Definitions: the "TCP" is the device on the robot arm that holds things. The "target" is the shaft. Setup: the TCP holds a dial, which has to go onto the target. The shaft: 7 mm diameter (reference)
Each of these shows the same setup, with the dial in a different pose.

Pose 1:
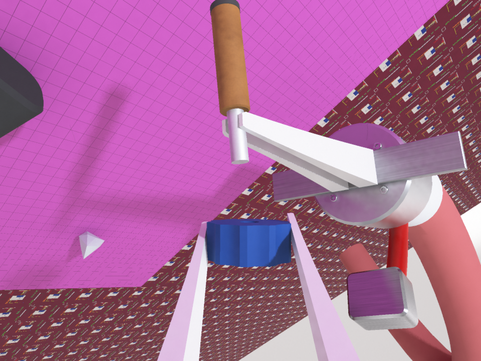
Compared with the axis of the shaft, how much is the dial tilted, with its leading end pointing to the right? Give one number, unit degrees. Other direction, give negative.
6.1
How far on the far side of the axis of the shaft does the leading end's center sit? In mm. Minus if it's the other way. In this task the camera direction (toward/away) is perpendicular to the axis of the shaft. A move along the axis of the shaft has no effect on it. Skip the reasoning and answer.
-2.3
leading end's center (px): (249, 221)
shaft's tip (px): (240, 162)
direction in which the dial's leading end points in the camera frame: [0.01, -1.00, 0.03]

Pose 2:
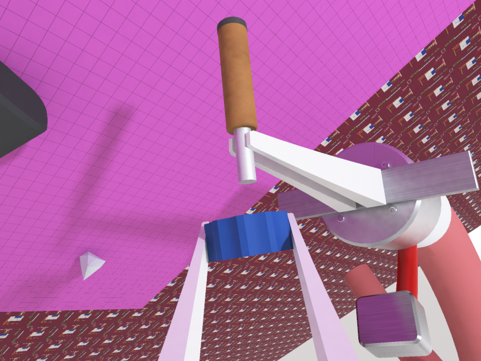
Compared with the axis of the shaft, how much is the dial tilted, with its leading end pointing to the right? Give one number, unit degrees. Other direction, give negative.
-3.3
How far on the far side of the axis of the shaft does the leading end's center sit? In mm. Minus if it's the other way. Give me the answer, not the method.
1.2
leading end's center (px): (246, 218)
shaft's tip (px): (247, 181)
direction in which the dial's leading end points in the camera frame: [-0.15, -0.97, 0.20]

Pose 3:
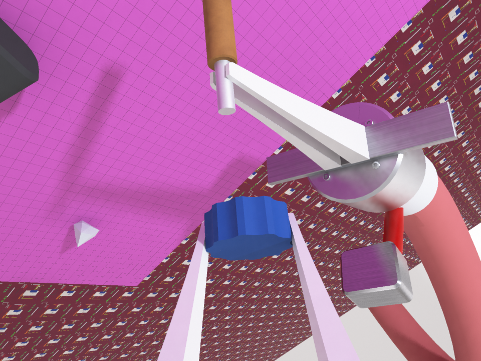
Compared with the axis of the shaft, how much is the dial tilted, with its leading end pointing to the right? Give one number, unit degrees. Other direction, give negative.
0.4
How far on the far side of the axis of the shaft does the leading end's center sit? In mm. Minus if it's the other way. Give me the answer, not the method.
2.8
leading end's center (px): (246, 213)
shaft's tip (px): (226, 111)
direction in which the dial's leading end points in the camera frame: [-0.08, -0.89, 0.46]

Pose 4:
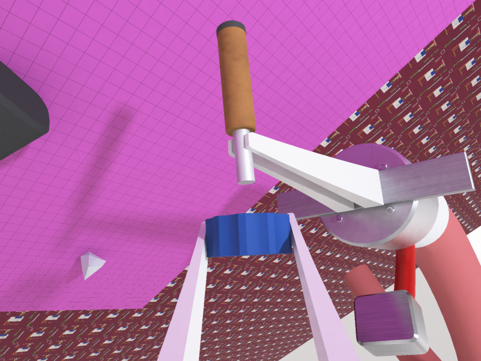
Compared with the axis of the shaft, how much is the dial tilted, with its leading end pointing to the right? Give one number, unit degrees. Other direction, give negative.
2.8
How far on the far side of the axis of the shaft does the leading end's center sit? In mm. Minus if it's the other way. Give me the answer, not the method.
-1.4
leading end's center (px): (248, 218)
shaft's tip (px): (246, 182)
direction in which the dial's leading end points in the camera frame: [-0.05, -0.98, 0.21]

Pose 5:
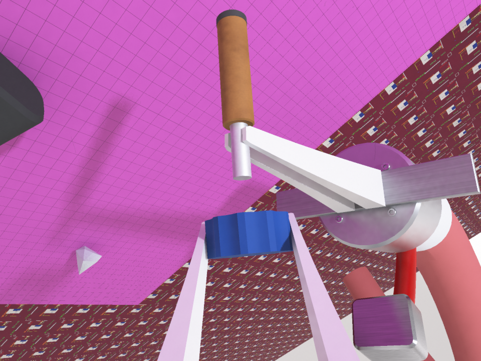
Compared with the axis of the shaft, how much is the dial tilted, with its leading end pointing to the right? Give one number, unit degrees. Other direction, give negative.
-1.6
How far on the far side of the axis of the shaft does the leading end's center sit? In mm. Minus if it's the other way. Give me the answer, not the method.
4.3
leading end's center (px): (247, 218)
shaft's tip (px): (242, 178)
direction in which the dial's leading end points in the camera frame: [-0.09, -0.97, 0.23]

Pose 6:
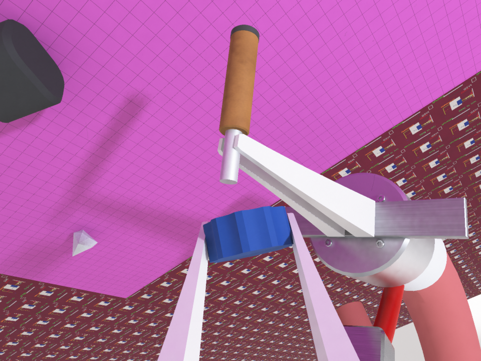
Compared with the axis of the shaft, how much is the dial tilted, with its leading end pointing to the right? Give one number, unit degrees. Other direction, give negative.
-17.6
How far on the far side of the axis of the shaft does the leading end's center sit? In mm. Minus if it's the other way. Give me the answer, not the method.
-1.5
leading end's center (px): (244, 217)
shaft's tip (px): (228, 181)
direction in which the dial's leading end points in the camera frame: [-0.21, -0.94, 0.26]

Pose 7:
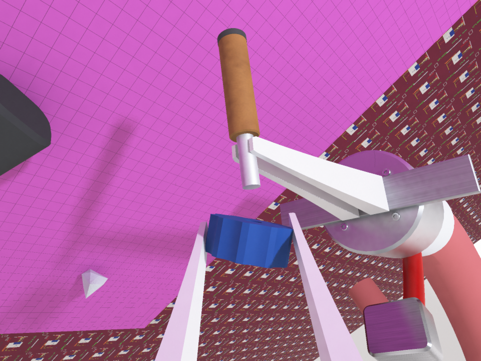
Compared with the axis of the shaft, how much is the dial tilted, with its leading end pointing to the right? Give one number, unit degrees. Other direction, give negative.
17.3
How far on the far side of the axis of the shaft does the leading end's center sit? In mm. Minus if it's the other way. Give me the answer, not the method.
0.5
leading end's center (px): (252, 221)
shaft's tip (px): (251, 187)
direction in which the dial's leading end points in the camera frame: [0.17, -0.98, 0.04]
